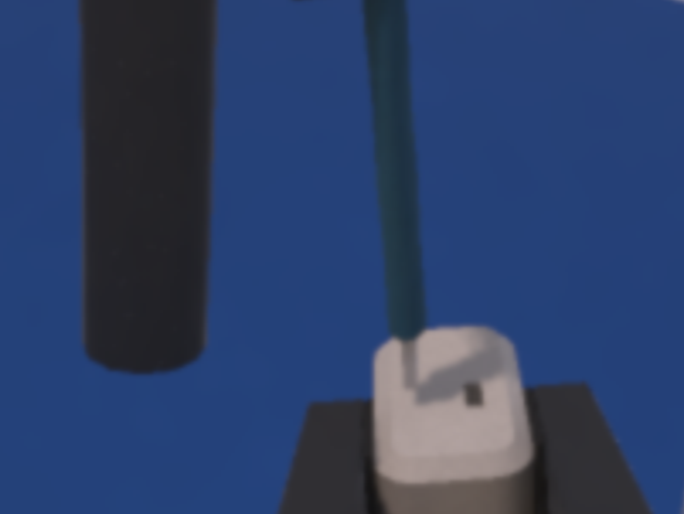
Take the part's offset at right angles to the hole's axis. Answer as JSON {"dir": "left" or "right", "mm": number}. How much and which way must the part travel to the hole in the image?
{"dir": "right", "mm": 6.4}
